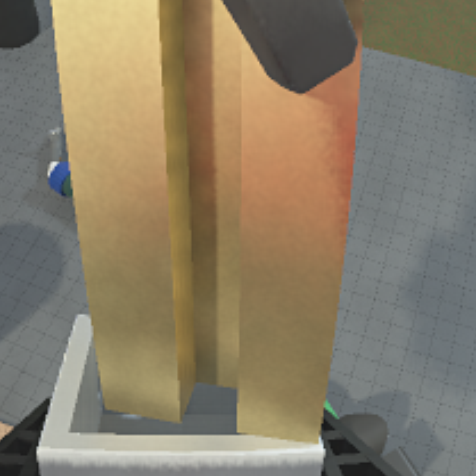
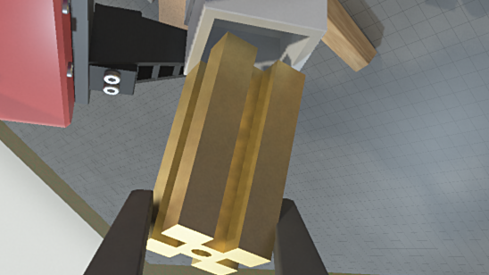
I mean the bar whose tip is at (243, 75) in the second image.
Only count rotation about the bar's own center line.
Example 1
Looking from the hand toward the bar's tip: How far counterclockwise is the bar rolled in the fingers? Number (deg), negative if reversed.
-26

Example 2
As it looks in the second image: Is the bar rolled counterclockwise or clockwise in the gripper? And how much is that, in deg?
clockwise, 26°
